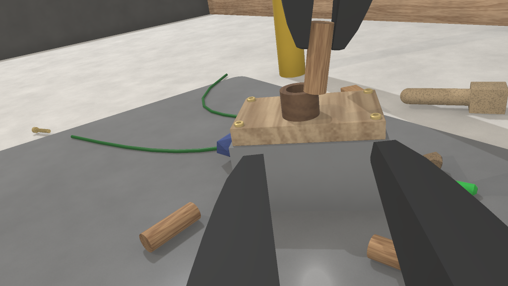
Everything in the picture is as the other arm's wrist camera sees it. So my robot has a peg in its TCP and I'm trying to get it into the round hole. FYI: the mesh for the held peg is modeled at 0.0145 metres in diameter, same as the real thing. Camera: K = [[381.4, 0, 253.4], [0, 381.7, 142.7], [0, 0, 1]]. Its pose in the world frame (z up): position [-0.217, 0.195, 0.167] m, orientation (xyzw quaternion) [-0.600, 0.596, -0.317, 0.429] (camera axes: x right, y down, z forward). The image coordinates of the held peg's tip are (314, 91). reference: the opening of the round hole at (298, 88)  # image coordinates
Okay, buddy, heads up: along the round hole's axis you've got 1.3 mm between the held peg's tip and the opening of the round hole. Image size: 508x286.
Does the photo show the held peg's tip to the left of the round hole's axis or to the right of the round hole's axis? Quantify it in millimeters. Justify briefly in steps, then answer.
Lower end at (314, 91), round hole at (298, 88)
Gap along the axis ≈ 1.3 mm
Pushed straight in, it lands at (314, 93)
Its miss has a component of 15.8 px right
Scale that way ≈ 1.54 px/mm
Offset = 15.8 / 1.54 = 10.3 mm
=> right, 10.3 mm
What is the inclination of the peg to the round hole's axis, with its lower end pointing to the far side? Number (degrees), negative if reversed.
-2
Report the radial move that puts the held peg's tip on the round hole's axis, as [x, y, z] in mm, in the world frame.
[13.5, 10.1, 0.0]
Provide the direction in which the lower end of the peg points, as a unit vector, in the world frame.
[-0.04, 0.16, -0.99]
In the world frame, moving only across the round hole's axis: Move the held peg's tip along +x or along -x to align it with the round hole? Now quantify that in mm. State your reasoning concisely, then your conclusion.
Move right ≈ -10.3 mm, along [-0.01, -1.00, 0.00]
Move to the far side ≈ 13.3 mm, along [1.00, -0.01, 0.00]
x: -10.3 × -0.01 + 13.3 × 1.0 = 13.4 mm
=> +x, 13.4 mm
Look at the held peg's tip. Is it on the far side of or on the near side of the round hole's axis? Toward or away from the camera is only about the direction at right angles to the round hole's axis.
near side
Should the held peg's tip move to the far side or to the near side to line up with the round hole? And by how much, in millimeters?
far side, 13.3 mm
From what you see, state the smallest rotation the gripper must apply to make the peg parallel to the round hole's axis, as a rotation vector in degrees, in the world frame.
[-9, -2, 0]
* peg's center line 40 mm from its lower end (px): (321, 26)
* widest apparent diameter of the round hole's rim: 26 px
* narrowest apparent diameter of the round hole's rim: 8 px
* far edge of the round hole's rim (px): (298, 84)
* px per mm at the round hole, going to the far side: 0.5
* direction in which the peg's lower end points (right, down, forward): [-0.03, 0.91, 0.41]
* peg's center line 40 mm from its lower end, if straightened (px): (310, 27)
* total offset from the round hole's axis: 16.8 mm
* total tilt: 10°
